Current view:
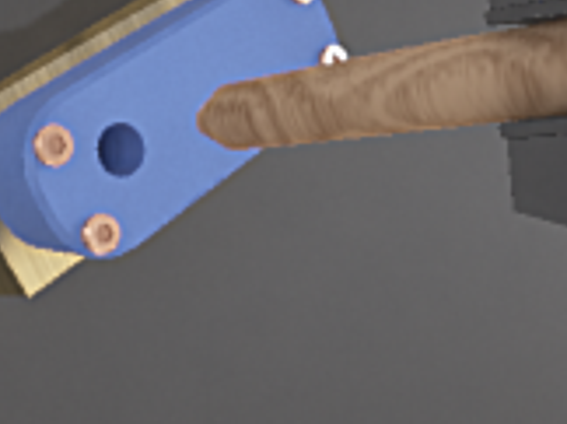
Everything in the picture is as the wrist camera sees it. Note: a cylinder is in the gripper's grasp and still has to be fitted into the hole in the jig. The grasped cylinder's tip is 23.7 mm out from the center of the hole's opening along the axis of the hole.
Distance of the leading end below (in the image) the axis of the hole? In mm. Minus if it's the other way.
-3
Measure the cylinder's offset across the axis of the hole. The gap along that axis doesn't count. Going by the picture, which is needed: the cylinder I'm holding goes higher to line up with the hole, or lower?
lower
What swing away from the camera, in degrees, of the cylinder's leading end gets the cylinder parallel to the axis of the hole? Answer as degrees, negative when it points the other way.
4.7
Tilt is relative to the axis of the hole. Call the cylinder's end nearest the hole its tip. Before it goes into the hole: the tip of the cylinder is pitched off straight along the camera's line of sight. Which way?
Toward the lens
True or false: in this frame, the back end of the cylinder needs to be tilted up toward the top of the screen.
False
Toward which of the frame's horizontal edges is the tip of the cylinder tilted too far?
Toward the bottom edge
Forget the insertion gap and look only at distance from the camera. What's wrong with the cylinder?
Too close to the camera.
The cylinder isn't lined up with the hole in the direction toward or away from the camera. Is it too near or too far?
Too near
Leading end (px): (206, 121)
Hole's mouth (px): (121, 150)
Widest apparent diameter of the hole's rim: 56 px
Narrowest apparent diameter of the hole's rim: 47 px
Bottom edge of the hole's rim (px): (124, 177)
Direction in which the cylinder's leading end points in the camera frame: [-0.58, 0.06, 0.81]
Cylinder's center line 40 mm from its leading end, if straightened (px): (495, 90)
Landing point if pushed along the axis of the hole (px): (106, 132)
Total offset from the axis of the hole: 3 mm
